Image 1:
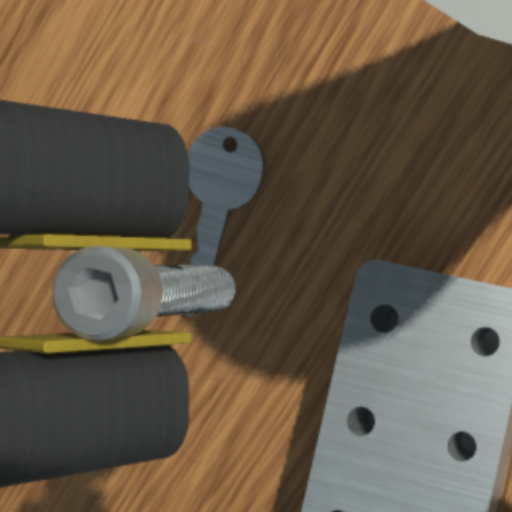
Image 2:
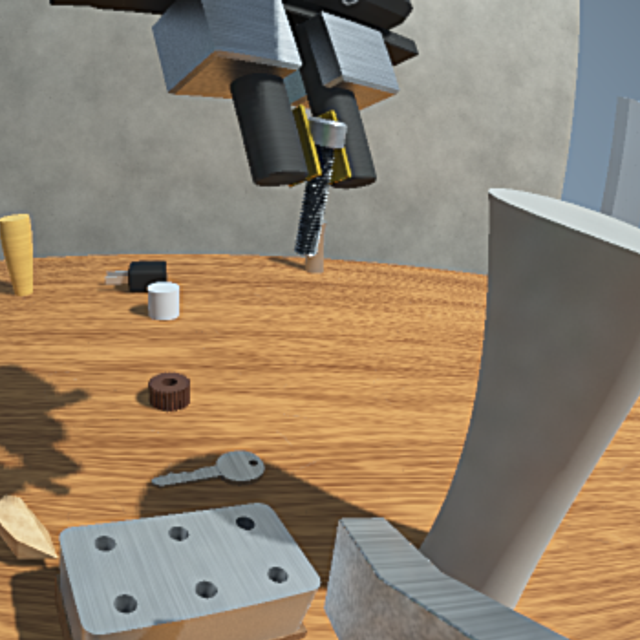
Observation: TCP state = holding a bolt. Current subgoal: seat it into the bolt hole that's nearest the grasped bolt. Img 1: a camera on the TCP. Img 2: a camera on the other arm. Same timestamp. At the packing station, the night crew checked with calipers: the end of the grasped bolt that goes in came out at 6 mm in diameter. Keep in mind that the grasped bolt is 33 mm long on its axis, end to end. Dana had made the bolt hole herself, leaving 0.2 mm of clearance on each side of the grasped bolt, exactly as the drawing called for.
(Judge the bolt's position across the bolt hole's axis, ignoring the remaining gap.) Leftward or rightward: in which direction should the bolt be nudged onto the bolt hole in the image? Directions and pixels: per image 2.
Rightward

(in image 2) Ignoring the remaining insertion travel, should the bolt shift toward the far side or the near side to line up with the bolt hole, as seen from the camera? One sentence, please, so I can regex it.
It should shift toward the near side.

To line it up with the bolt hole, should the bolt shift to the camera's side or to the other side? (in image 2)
the camera's side

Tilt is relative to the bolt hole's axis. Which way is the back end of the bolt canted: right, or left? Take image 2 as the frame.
It's canted left.

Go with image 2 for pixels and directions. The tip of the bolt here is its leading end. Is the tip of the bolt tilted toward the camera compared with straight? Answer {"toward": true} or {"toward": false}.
{"toward": false}
